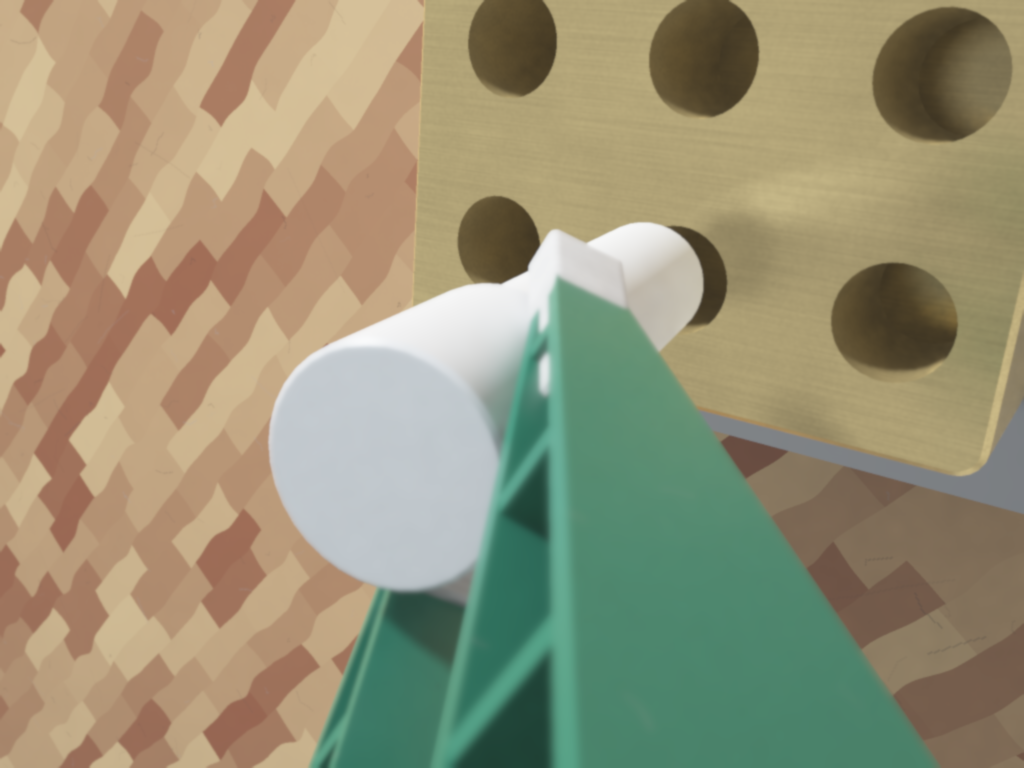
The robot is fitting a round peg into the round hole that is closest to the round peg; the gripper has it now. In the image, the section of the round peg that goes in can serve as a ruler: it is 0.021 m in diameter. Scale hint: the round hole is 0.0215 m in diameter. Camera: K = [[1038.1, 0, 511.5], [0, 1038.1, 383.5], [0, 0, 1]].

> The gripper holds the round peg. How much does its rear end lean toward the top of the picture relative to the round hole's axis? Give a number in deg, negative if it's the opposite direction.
-5
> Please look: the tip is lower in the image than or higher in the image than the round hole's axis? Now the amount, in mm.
higher, 1.8 mm
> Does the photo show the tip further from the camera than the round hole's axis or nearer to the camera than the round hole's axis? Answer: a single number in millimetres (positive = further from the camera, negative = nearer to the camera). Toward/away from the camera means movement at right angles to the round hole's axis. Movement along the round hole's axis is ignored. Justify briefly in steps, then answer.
Tip at (646, 280), round hole at (675, 280)
Gap along the axis ≈ 19.1 mm
Pushed straight in, it lands at (689, 265)
Its miss has a component of 18.9 px nearer to the camera
Scale that way ≈ 4.74 px/mm
Offset = 18.9 / 4.74 = 4.0 mm
Final answer: -4.0
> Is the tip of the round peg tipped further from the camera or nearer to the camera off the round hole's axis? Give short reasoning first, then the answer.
If it were straight, the round peg would be seen about 27° from end-on
It's seen about 17° from end-on
Its rear end leans 27 - 17 = 10° nearer to the camera, so its tip points further from the camera
Final answer: further
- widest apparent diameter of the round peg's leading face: 95 px
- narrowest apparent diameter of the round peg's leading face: 91 px
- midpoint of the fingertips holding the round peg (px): (512, 362)
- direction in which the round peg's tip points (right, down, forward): [0.36, -0.26, 0.90]
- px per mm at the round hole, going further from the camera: 4.7
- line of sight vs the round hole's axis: 26°
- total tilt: 12°
